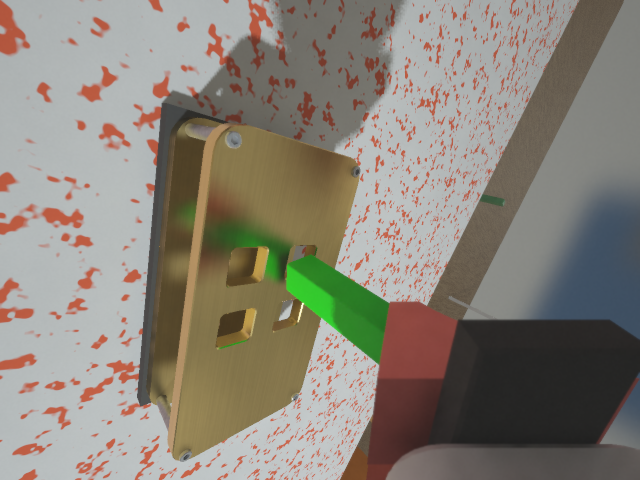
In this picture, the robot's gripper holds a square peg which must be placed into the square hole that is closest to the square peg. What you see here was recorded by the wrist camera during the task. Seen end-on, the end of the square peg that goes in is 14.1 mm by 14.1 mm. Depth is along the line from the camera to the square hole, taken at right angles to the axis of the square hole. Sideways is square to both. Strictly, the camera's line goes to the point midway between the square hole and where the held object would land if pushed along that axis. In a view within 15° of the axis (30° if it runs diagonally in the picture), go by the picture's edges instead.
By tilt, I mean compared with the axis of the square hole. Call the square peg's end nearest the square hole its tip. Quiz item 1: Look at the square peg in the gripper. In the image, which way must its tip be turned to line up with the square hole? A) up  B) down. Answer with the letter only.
B

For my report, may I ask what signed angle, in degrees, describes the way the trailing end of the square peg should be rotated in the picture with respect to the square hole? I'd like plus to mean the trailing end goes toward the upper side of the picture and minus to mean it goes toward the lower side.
+2°

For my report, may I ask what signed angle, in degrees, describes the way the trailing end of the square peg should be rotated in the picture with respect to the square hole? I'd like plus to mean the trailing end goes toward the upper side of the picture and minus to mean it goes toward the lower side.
+2°

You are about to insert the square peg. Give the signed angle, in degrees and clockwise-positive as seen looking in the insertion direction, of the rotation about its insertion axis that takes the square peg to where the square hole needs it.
+15°

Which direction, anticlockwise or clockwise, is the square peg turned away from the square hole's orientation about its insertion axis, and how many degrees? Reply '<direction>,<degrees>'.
anticlockwise,15

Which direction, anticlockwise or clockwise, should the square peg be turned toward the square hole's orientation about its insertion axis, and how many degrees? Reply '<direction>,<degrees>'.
clockwise,15

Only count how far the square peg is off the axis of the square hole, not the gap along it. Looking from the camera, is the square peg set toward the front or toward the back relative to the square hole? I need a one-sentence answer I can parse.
It is set toward the front.

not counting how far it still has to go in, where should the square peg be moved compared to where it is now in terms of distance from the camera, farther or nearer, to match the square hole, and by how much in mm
farther, 1 mm

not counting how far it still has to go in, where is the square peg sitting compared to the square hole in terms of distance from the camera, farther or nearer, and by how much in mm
nearer, 1 mm

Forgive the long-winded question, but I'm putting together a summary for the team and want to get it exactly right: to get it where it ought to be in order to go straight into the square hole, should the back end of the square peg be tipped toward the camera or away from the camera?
Toward

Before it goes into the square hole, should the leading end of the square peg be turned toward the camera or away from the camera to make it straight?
away

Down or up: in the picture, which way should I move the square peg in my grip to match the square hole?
up

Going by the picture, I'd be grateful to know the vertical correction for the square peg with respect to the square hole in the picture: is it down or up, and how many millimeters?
Up, 4 mm

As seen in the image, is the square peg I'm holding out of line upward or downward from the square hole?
downward
